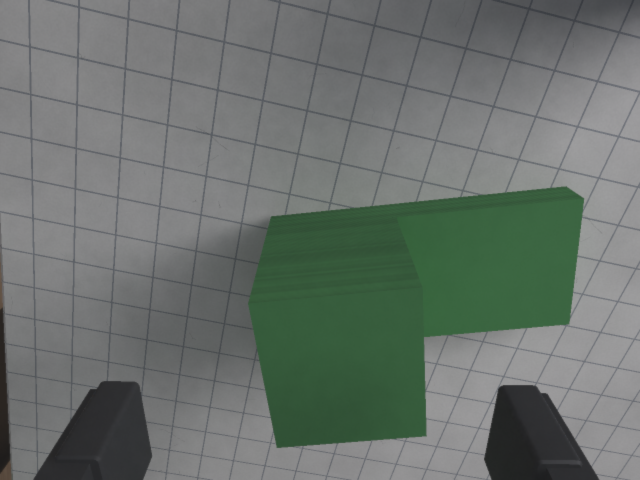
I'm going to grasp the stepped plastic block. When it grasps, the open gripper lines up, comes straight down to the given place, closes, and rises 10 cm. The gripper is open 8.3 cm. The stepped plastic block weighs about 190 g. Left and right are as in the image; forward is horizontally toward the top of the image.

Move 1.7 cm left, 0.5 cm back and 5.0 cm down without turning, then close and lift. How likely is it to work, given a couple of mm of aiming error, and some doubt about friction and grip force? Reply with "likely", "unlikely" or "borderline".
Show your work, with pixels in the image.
Open fingertips: (148, 322) and (392, 324)
Their height above the table: 4.0 cm
Way in: a finger hits the stepped plastic block at (410, 341).
Answer: unlikely

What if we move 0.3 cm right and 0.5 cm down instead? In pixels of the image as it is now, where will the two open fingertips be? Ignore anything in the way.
(165, 405) and (495, 409)

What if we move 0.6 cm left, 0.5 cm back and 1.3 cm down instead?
(144, 399) and (451, 402)

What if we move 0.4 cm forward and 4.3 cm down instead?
(189, 311) and (449, 313)

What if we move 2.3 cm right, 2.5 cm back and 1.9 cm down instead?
(258, 437) and (536, 440)

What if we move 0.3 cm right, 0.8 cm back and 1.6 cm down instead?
(180, 400) and (477, 403)
